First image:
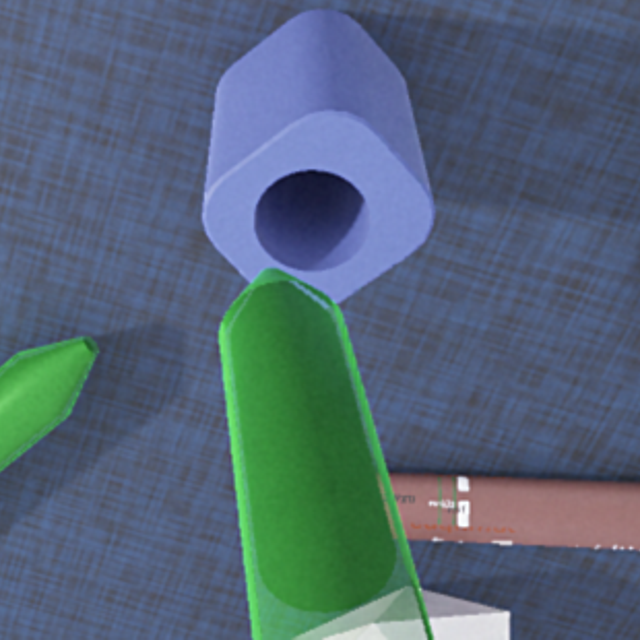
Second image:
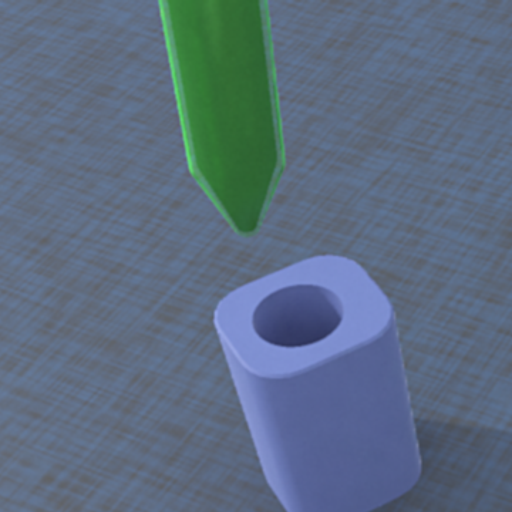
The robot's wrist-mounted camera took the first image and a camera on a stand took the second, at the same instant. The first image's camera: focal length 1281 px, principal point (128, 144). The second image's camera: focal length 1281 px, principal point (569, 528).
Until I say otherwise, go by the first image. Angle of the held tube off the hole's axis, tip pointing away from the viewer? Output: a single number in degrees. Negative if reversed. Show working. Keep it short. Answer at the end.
If it were straight, the held tube would be seen about 31° from end-on
It's seen about 30° from end-on
Its back end leans 31 - 30 = 1° toward the viewer, so its tip points away from the viewer
Answer: 1
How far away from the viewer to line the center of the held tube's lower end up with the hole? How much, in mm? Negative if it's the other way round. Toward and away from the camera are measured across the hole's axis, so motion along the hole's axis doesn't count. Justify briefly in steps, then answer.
The first image: tip at (271, 279), hole at (311, 221)
The second image: tip at (247, 230), hole at (298, 315)
Let g be the gap along the axis, d the offset away from the first image's camera, and s the offset to the right in the first image
s ≈ -5.6 mm
In the first image it looks 7.4 mm out along the axis: 0.47 g + 0.88 d + 0.03 s = 7.4
In the second image it looks 15.8 mm out along the axis: 0.75 g - 0.61 d - 0.25 s = 15.8
Solving: g = 18.3 mm, d = -1.2 mm
Answer: 1.2
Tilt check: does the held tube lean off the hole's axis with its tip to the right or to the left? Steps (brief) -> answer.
Tip at (271, 279)
50 mm back along its center line: (323, 540)
If it were straight, that would be at (268, 548)
The difference has a component of 54.3 px to the right
At about 10.54 px/mm, that's 54.3 / 10.54 = 5.2 mm
Its back end leans asin(5.2 / 50) = 6° that way, so its tip points to the left
Answer: Left
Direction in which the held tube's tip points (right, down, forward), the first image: [0.00, -0.40, 0.92]
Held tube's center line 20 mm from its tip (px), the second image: (232, 129)
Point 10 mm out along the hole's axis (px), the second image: (287, 272)
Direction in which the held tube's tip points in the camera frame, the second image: [-0.08, 0.61, 0.79]
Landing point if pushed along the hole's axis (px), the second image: (269, 309)
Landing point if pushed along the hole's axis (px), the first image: (272, 214)
